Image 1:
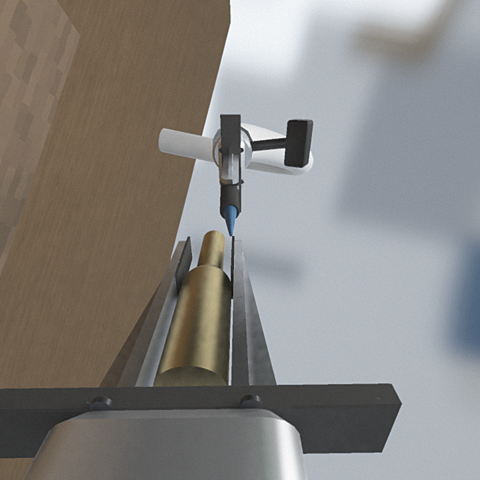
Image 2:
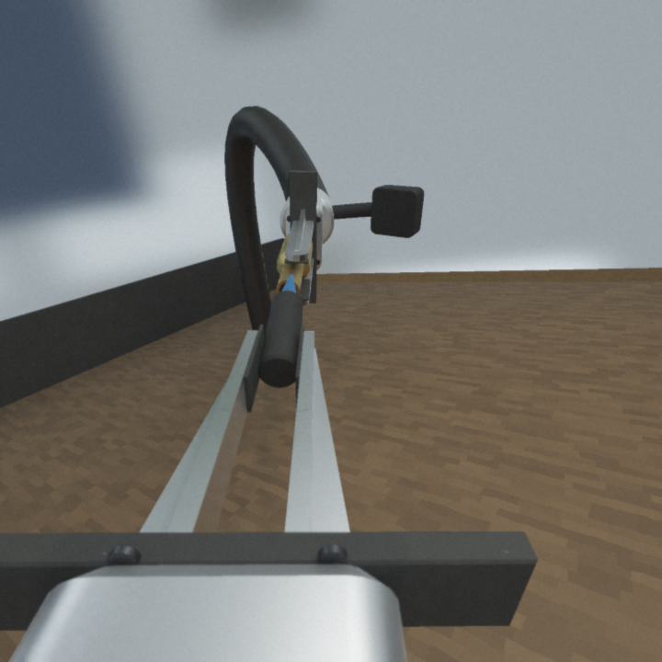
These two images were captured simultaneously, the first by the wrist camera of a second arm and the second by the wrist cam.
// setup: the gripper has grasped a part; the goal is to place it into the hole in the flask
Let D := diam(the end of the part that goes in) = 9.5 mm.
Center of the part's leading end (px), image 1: (230, 235)
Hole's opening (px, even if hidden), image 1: (214, 240)
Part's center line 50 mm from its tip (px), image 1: (229, 203)
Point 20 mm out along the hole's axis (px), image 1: (216, 225)
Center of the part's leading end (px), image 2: (291, 275)
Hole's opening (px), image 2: (288, 291)
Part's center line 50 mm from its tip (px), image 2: (285, 320)
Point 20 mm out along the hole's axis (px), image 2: (284, 305)
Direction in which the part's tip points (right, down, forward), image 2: [-0.04, -0.50, 0.87]
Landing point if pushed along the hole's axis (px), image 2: (291, 274)
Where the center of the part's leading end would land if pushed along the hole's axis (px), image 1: (230, 236)

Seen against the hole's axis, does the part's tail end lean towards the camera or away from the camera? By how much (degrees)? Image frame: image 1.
Towards, 1°

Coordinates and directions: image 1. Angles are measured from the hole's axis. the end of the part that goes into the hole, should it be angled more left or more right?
left

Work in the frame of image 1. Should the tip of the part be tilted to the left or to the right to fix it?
The tip should be tilted to the left.

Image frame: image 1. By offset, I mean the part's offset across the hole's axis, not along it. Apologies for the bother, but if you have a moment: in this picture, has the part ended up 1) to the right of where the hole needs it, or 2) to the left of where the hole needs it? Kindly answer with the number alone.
1

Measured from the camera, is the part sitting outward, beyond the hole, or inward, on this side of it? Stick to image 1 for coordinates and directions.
Inward

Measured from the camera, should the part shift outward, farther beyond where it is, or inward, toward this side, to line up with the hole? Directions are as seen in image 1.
Outward

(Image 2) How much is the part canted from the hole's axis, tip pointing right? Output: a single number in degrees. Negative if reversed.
-2

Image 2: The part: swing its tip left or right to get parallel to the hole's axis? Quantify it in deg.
Right, 2°
